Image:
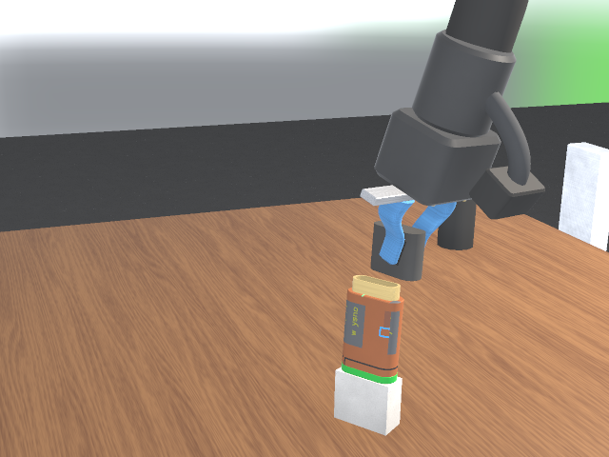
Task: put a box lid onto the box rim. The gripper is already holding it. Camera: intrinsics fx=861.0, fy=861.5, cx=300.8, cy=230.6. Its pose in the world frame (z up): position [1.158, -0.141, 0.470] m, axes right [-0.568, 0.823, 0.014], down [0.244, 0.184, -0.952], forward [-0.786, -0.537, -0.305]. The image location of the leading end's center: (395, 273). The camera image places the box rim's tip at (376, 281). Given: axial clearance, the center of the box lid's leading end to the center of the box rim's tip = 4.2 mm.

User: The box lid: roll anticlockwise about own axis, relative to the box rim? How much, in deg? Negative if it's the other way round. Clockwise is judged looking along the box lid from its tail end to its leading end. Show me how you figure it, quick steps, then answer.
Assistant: Across its leading end, its midline runs from (374, 265) to (418, 280)
Matched to the box rim, that would run from (370, 267) to (421, 279)
So it's rolled about 13° clockwise
Answer: -13
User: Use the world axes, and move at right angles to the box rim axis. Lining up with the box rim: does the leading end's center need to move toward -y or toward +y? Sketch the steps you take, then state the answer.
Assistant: Move to the right ≈ -13.2 mm, along [-0.46, 0.89, -0.04]
Move further from the camera ≈ -10.9 mm, along [-0.88, -0.46, -0.07]
y: -13.2 × 0.89 + -10.9 × -0.46 = -6.7 mm
Answer: -y
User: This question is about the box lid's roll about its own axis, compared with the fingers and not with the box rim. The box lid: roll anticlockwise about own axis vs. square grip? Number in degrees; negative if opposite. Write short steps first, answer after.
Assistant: Across its leading end, its midline runs from (374, 265) to (418, 280)
Square in the fingers, that would run from (374, 265) to (418, 280)
So it's rolled about 0°
Answer: 0
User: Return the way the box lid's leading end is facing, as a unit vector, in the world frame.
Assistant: [0.08, 0.00, -1.00]
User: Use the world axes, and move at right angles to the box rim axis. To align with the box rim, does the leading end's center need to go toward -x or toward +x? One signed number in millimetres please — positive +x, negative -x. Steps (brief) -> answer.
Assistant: Move to the right ≈ -13.2 mm, along [-0.46, 0.89, -0.04]
Move further from the camera ≈ -10.9 mm, along [-0.88, -0.46, -0.07]
x: -13.2 × -0.46 + -10.9 × -0.88 = 15.7 mm
Answer: +15.7
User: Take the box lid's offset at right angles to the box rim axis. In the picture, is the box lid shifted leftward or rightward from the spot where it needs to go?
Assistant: It's shifted rightward.
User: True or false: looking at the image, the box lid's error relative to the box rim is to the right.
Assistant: True
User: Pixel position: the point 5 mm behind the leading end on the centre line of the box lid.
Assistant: (396, 266)
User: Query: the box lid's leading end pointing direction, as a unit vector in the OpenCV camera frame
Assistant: [-0.06, 0.97, 0.24]
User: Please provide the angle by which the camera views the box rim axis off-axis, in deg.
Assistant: 73
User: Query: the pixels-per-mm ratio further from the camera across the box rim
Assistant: 0.4
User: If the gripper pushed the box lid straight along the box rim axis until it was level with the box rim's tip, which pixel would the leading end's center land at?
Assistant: (395, 278)
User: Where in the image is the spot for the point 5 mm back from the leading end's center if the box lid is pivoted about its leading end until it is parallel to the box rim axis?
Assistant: (396, 266)
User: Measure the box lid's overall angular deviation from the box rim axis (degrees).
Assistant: 0
